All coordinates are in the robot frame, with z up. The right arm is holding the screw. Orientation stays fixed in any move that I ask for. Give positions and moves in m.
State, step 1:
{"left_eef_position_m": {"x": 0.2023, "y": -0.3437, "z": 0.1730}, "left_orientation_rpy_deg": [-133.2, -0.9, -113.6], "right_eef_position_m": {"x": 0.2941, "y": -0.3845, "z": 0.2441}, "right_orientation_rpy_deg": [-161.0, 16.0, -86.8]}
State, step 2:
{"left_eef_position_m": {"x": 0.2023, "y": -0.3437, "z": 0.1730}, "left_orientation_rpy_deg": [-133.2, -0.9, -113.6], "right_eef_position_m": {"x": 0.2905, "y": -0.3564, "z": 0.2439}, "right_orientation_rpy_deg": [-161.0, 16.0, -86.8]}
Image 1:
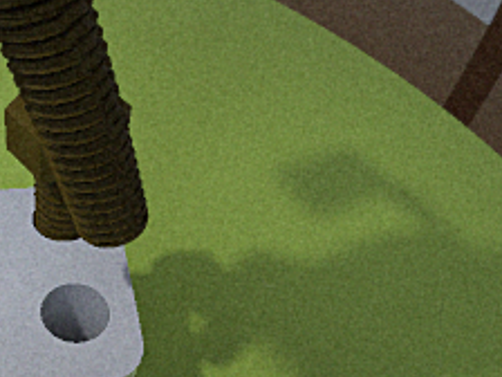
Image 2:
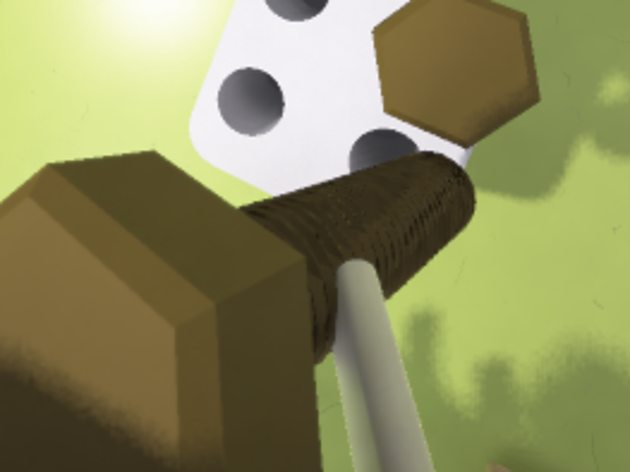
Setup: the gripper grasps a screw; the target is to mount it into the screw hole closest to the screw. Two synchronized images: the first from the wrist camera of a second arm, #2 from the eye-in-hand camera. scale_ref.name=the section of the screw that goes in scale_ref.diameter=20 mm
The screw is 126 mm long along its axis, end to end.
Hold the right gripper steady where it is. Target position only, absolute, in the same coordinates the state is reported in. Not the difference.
{"x": 0.2905, "y": -0.3564, "z": 0.2439}
